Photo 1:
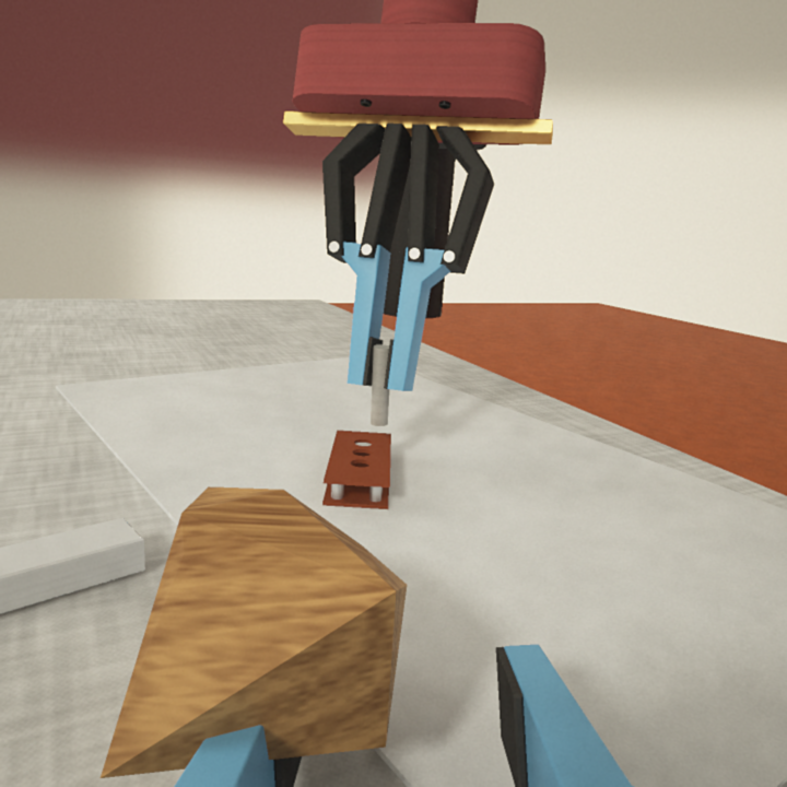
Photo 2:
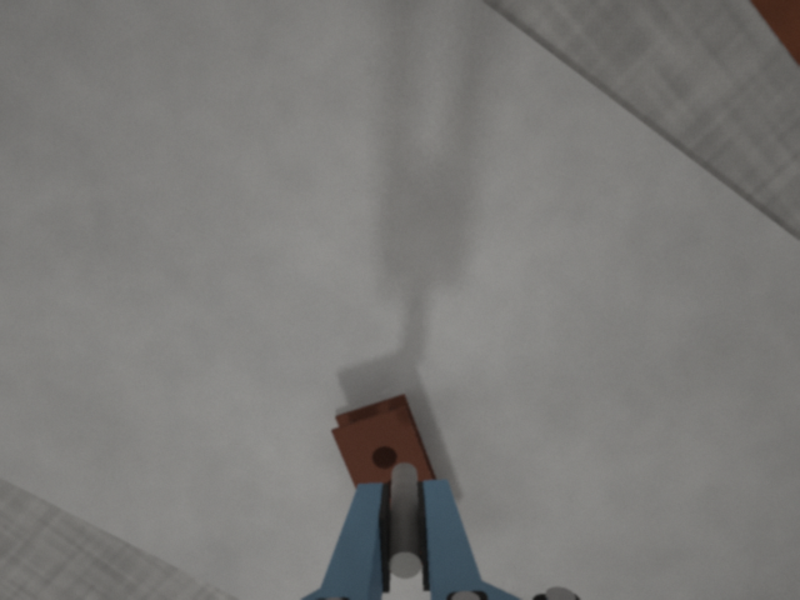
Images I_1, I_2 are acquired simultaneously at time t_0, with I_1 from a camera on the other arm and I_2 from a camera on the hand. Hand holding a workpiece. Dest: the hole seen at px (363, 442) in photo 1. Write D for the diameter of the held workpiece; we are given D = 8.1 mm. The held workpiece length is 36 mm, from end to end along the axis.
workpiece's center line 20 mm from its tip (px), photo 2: (404, 518)
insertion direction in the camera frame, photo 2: [0.00, -0.24, 0.97]
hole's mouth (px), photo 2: (384, 457)
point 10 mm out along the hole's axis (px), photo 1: (364, 422)
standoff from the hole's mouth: 10 mm
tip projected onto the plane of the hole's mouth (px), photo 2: (404, 455)
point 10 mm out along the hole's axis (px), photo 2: (383, 475)
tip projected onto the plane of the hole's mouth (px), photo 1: (377, 444)
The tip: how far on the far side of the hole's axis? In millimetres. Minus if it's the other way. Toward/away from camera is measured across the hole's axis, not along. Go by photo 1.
-2
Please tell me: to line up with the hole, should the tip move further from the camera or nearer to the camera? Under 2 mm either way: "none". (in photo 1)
none
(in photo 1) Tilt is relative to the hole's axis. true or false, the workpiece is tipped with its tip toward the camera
false
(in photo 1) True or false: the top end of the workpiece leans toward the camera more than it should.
True
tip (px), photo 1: (379, 423)
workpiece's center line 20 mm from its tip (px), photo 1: (381, 381)
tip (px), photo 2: (404, 473)
